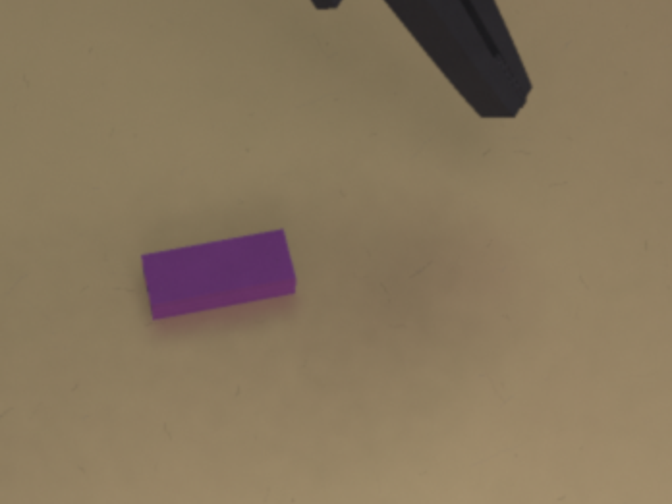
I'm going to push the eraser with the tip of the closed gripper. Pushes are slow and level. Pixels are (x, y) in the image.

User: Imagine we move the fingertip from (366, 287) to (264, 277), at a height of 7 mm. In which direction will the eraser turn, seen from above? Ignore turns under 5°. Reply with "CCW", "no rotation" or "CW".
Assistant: no rotation

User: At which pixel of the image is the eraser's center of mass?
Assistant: (218, 274)
